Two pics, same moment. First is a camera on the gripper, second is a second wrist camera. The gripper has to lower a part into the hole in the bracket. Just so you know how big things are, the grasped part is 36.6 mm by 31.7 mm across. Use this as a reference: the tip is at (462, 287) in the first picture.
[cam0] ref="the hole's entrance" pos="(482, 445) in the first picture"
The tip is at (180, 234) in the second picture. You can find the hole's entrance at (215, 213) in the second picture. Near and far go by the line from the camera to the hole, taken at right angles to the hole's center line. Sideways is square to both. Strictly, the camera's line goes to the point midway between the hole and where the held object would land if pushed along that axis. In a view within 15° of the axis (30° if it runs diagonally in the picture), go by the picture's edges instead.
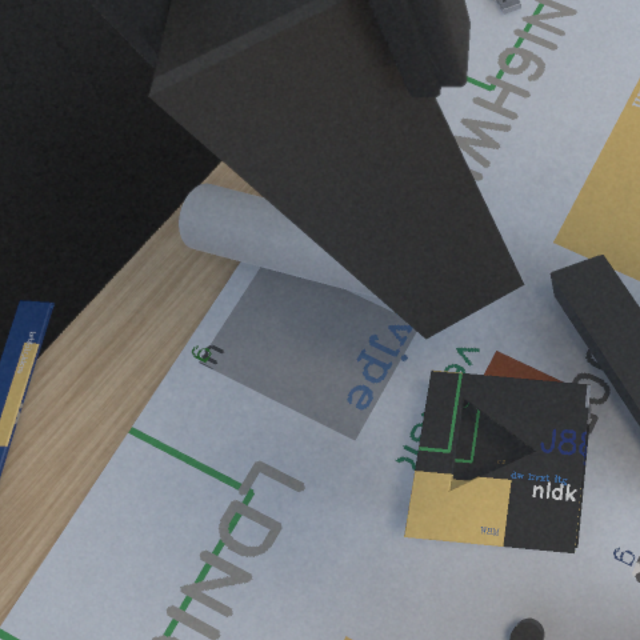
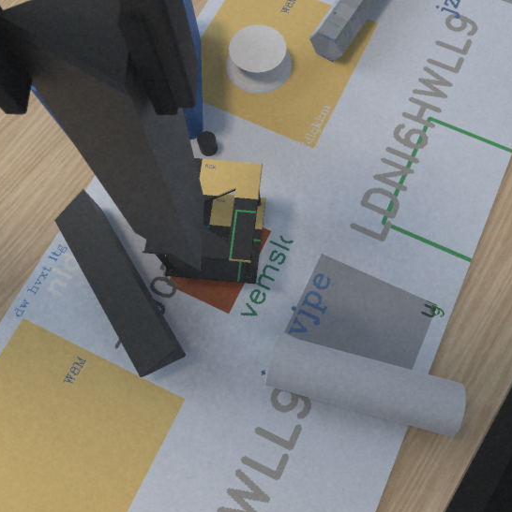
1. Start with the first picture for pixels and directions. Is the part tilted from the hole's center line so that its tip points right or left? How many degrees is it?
3° right
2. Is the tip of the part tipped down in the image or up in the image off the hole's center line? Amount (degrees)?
1° down
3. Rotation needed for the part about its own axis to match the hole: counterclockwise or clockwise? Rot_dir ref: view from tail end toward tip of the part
Clockwise
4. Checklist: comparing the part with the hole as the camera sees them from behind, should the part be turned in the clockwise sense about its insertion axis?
Yes
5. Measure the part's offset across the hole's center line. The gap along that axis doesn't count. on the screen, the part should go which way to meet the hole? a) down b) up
a
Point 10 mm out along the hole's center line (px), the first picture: (478, 443)
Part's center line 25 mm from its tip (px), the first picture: (442, 260)
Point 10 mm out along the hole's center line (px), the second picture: (213, 207)
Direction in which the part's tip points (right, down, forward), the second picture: [-0.07, 0.28, 0.96]
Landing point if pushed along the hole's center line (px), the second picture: (206, 278)
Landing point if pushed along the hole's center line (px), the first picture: (495, 344)
